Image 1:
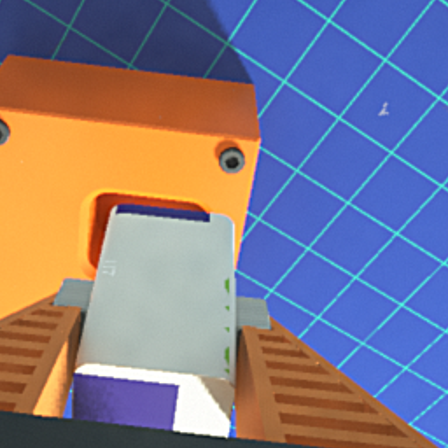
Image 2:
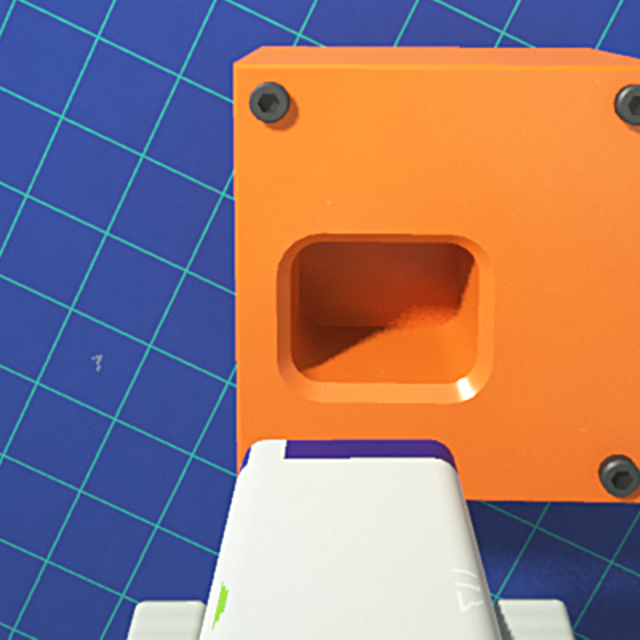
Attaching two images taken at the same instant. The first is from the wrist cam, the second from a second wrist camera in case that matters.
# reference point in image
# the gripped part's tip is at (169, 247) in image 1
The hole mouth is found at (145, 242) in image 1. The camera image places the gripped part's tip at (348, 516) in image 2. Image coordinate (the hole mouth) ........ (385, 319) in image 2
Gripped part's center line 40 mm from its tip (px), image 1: (154, 377)
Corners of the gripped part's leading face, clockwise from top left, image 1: (110, 201), (237, 215), (223, 291), (106, 278)
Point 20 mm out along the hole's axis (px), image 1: (139, 287)
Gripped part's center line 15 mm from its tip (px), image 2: (350, 620)
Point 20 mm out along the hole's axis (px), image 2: (393, 392)
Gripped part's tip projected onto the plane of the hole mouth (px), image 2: (348, 402)
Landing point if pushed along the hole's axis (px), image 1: (174, 196)
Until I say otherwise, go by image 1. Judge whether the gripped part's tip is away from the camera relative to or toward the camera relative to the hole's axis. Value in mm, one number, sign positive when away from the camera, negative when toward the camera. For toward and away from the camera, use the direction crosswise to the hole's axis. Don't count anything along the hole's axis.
-13.4
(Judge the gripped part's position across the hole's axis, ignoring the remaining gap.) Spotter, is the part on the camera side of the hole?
Yes
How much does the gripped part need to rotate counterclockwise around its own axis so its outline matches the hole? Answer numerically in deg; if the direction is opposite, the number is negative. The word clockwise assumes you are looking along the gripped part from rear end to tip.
-1.0
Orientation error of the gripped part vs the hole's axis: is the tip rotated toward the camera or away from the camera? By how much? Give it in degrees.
Toward, 3.1°
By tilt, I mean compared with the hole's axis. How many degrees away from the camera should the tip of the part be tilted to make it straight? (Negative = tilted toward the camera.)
3.1°
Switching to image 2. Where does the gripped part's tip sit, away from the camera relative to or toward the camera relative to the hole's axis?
Away
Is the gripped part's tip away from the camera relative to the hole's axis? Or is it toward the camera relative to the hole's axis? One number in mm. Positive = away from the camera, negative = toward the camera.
13.0
